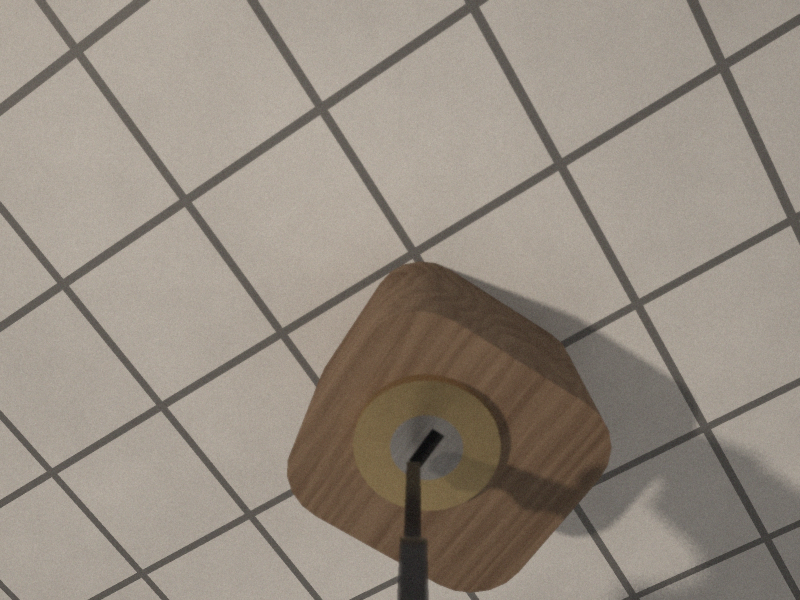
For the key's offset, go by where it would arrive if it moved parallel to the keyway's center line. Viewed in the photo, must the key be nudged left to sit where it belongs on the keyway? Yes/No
No
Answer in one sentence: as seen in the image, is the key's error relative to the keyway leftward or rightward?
Its error is leftward.
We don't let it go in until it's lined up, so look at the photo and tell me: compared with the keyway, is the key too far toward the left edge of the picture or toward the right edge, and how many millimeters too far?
Toward the left edge, 2.4 mm
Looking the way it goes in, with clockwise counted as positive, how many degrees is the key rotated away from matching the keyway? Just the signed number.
-31
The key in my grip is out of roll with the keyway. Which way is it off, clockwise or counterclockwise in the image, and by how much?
Counterclockwise, by 31°.
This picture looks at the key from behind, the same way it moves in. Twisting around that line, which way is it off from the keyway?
Counterclockwise.
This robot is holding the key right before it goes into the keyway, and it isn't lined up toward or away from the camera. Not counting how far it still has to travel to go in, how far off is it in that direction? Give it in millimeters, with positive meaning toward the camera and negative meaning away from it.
-2.1 mm
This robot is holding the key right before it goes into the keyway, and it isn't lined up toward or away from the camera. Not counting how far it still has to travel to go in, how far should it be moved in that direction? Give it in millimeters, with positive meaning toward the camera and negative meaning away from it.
+2.1 mm
